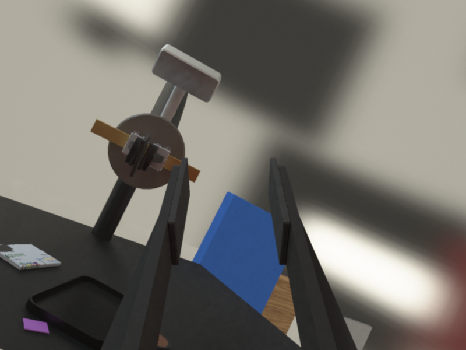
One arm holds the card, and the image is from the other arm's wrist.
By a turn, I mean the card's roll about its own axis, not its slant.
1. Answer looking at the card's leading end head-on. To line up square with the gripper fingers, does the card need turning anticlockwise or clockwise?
Clockwise
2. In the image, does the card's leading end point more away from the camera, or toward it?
Toward
